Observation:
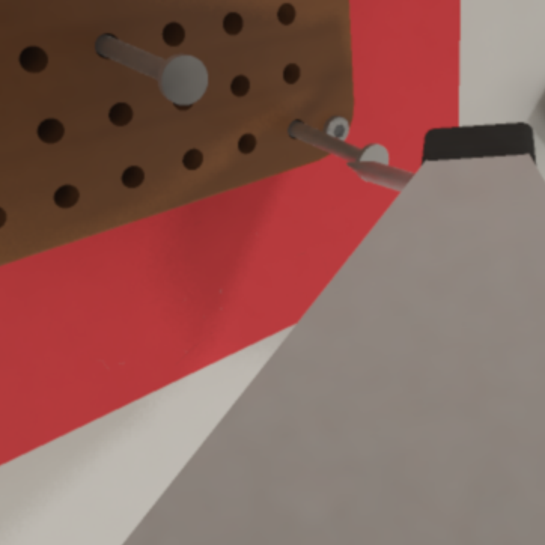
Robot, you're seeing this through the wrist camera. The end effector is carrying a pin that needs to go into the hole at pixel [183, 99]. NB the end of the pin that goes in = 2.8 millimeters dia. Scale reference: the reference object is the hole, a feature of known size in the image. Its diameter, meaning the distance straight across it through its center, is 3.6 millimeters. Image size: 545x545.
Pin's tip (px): (347, 163)
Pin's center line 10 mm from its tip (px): (406, 182)
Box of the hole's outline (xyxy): [172, 87, 194, 110]
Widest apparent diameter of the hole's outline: 24 px
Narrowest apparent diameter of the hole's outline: 22 px
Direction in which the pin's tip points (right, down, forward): [-0.83, -0.28, 0.47]
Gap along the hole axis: 33 mm
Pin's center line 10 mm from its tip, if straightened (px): (397, 186)
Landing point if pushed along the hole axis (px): (212, 102)
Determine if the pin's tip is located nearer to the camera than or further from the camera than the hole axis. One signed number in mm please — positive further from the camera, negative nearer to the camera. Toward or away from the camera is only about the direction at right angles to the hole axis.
5
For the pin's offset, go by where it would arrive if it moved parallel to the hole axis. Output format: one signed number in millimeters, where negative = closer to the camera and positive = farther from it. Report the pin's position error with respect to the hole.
5
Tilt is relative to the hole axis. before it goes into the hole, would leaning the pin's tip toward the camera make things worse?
yes
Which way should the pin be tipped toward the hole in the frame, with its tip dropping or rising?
rising
